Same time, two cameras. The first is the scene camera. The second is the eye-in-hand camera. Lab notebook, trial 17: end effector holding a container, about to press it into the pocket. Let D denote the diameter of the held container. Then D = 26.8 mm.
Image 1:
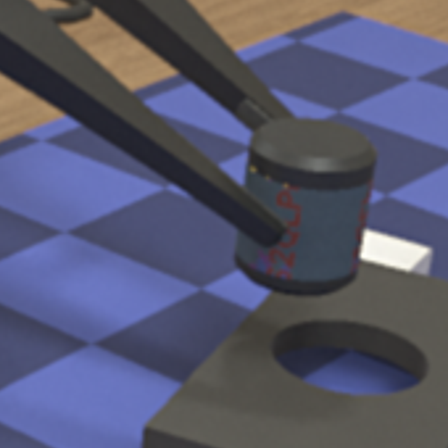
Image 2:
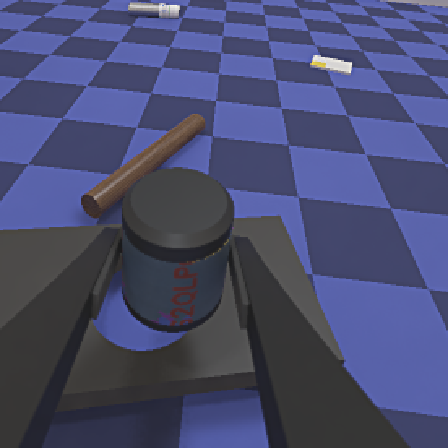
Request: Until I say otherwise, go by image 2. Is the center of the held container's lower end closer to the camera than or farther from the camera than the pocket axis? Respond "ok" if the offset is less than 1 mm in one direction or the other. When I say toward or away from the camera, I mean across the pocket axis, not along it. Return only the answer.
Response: Closer

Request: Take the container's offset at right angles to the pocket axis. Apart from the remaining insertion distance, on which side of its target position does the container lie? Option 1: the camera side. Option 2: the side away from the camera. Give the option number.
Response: 1

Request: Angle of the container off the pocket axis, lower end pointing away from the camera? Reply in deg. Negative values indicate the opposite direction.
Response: 0

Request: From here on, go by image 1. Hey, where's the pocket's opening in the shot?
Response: [349, 355]

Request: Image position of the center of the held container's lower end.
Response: [294, 273]

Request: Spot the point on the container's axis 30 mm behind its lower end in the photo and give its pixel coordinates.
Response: [314, 143]

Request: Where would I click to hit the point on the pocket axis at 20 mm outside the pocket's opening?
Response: [363, 273]

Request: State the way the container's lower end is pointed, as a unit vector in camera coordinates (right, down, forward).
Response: [-0.06, 0.86, 0.50]

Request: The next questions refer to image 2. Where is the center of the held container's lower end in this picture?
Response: [172, 288]

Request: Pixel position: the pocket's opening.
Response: [146, 293]

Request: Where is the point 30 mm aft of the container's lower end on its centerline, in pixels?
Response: [179, 201]

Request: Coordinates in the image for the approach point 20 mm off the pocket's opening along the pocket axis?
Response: [148, 246]

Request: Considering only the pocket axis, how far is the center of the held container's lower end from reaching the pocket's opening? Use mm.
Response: 18.7 mm

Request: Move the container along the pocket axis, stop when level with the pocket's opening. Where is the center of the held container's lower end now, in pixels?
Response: [168, 334]

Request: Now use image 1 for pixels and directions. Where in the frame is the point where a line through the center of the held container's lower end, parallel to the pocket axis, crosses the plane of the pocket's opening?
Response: [282, 349]
